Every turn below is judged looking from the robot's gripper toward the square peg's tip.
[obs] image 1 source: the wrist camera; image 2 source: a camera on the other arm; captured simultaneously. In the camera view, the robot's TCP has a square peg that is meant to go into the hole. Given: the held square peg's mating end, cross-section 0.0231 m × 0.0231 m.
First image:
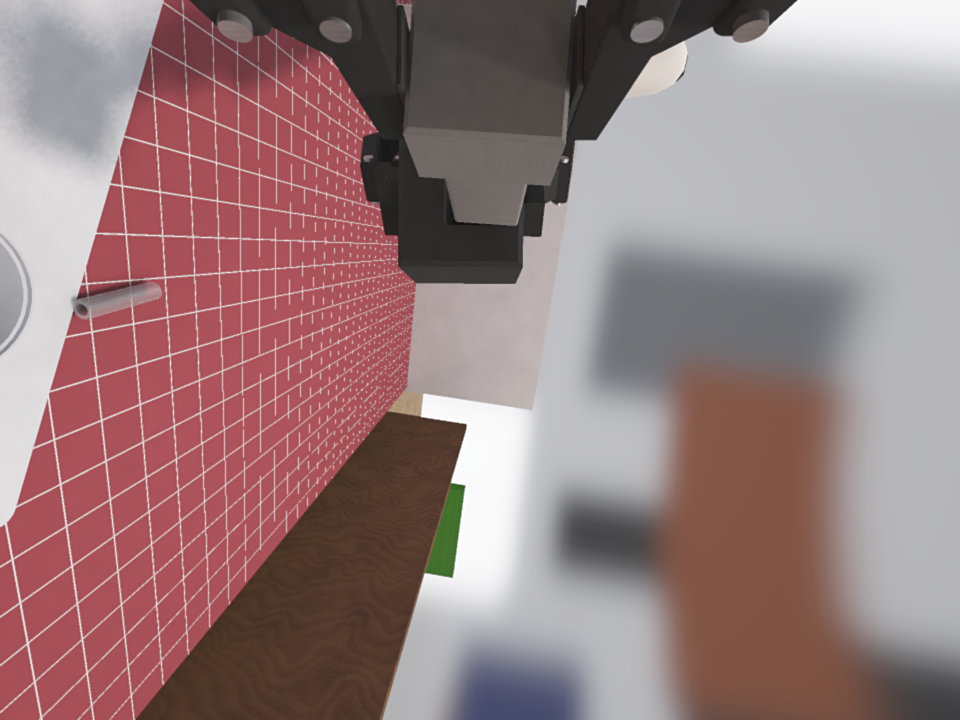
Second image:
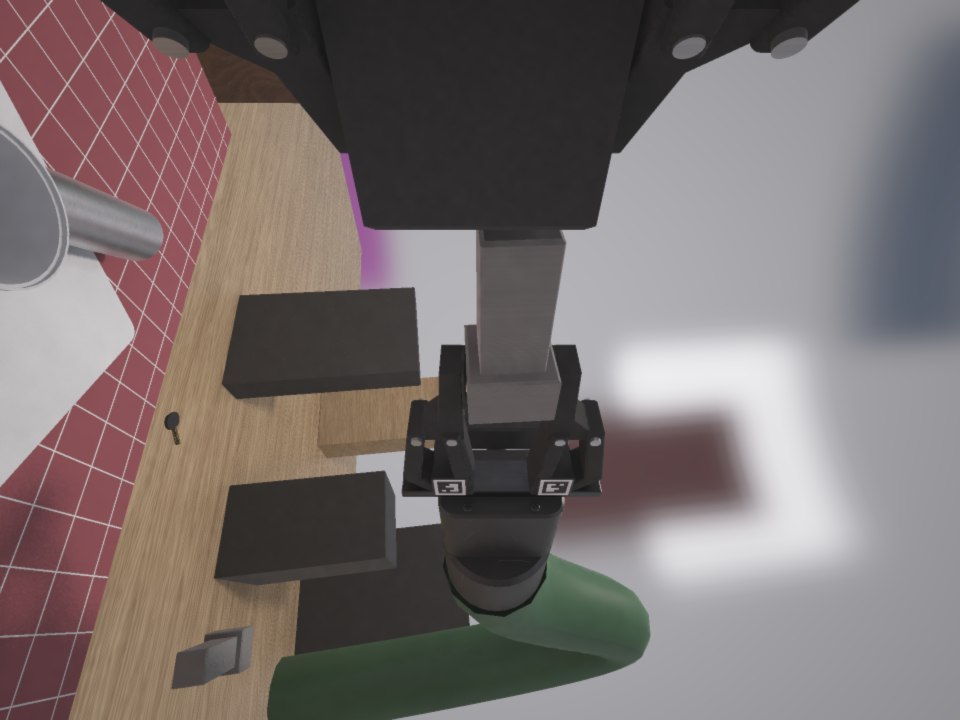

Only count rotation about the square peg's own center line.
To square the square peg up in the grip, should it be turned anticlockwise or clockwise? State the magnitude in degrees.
4° anticlockwise

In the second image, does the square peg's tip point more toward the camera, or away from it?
toward
